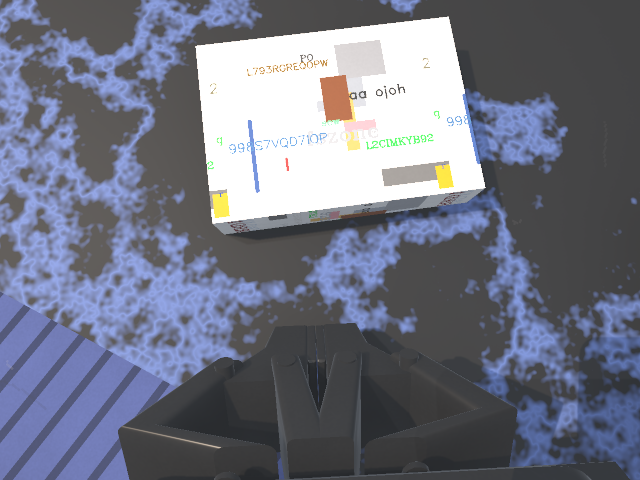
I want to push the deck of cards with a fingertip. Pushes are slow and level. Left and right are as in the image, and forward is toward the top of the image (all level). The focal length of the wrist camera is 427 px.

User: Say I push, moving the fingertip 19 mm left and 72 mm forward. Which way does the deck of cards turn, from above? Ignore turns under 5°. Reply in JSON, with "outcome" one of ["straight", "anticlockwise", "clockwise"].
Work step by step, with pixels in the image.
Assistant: The push goes from (316, 356) to (257, 130).
In the image, it goes mostly up.
The center of mass is at (335, 126).
The push's line passes left of the center of mass.
Pushing up, left of the center of mass, turns it clockwise.
Answer: {"outcome": "clockwise"}

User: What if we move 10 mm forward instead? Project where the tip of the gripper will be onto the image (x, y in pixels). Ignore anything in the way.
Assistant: (316, 321)

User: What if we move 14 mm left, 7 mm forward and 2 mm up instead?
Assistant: (268, 334)
